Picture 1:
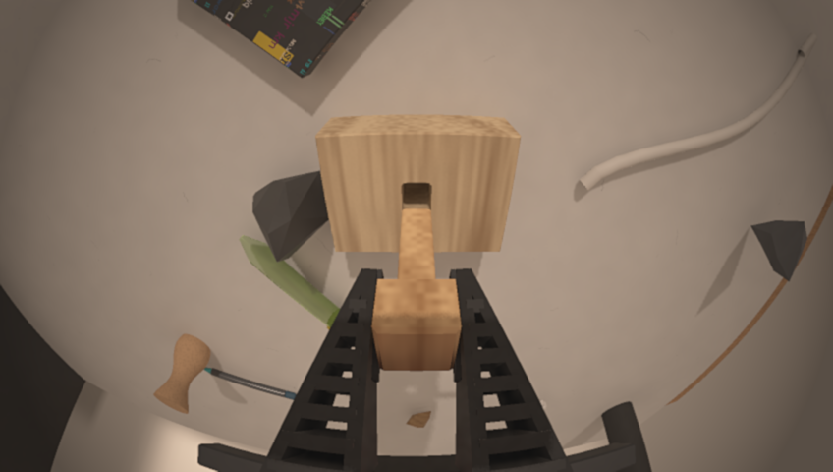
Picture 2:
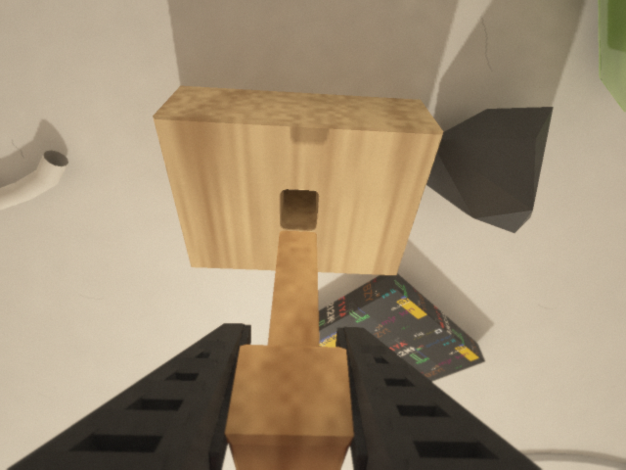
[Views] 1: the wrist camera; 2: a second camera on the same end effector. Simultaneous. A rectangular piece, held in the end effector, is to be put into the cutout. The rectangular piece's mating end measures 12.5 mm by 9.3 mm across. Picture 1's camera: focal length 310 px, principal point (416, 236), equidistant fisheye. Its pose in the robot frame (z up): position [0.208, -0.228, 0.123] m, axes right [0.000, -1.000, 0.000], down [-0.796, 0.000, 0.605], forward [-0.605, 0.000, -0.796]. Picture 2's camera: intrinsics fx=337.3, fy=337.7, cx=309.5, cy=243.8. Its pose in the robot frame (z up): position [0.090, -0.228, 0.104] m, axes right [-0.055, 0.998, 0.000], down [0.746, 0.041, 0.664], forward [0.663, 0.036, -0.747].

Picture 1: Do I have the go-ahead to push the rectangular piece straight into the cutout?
Yes. It's lined up and straight, so guide it straight in.
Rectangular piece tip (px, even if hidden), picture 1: (416, 223)
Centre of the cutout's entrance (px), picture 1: (416, 199)
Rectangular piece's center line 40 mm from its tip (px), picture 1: (416, 322)
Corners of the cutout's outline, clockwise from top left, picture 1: (401, 182), (431, 182), (430, 215), (402, 215)
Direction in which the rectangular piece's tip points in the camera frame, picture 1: [0.00, -0.60, 0.80]
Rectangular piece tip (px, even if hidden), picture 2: (297, 247)
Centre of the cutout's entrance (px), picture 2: (299, 210)
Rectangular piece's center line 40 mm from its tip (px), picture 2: (291, 405)
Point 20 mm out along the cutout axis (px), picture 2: (297, 258)
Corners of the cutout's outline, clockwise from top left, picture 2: (280, 189), (319, 191), (316, 230), (280, 229)
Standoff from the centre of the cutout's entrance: 16 mm
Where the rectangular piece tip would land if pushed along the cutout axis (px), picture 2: (299, 211)
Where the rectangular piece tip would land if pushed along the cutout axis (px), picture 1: (416, 199)
